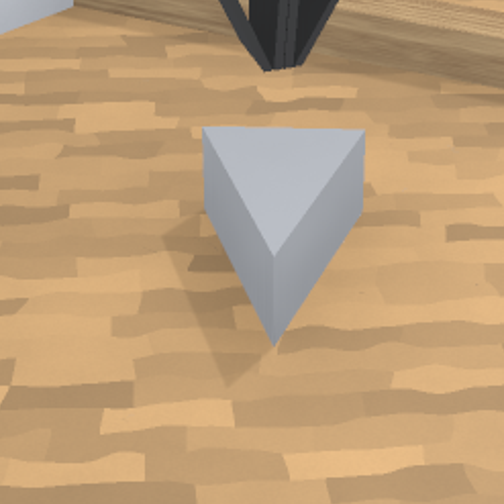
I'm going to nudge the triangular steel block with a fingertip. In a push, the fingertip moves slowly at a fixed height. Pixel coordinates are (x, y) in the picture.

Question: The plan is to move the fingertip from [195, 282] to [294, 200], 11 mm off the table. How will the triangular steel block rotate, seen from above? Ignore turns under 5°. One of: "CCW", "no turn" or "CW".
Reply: CCW
